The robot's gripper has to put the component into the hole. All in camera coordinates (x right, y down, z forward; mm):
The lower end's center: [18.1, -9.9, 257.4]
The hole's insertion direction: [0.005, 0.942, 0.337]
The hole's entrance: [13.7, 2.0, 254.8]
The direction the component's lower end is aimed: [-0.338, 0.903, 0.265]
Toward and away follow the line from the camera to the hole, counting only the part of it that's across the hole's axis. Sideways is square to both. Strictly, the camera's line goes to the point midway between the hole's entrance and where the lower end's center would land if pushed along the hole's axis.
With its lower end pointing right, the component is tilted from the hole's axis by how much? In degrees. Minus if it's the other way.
-19.8

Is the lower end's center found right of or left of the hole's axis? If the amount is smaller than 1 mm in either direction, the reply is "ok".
right

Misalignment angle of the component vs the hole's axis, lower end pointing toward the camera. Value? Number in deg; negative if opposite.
+4.7

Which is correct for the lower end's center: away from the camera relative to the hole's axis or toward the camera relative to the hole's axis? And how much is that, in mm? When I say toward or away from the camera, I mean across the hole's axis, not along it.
away, 6.6 mm
